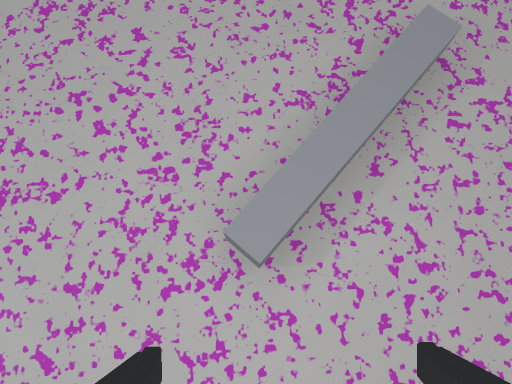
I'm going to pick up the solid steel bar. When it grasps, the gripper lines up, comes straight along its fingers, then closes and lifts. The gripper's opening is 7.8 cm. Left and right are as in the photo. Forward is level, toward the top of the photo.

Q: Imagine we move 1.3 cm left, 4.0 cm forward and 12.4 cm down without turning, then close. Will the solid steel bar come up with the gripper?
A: No
